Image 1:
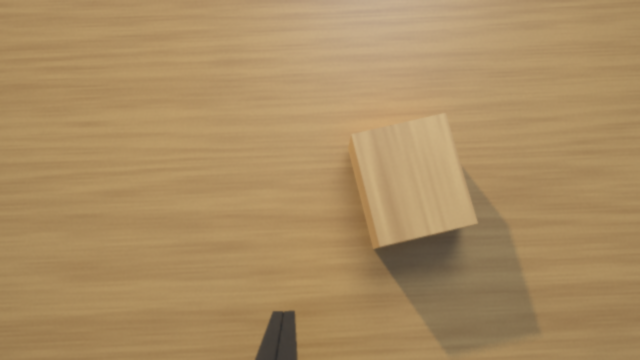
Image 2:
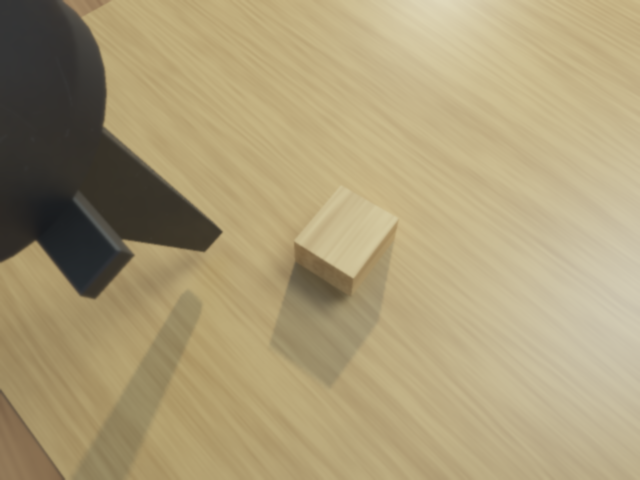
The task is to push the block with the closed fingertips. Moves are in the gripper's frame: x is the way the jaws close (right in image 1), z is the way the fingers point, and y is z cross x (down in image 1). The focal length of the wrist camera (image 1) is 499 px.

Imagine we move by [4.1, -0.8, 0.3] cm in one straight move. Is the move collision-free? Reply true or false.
true

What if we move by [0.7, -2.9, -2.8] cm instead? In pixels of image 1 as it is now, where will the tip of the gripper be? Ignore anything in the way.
[306, 275]

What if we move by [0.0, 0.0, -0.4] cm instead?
[284, 332]
